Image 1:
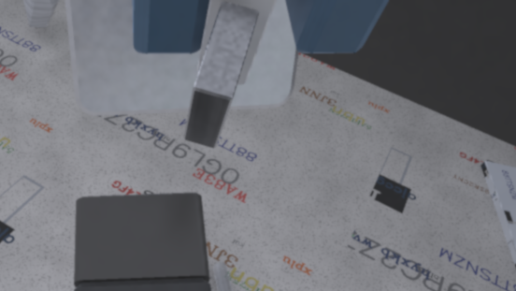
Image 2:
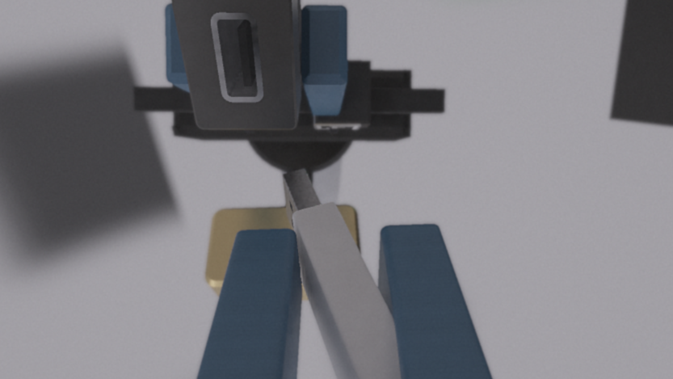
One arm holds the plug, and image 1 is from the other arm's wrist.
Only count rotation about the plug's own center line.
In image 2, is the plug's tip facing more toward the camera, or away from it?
away
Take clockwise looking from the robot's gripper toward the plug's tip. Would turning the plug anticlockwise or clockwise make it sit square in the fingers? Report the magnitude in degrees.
1.9° anticlockwise
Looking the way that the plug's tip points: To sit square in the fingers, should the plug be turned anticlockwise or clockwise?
anticlockwise
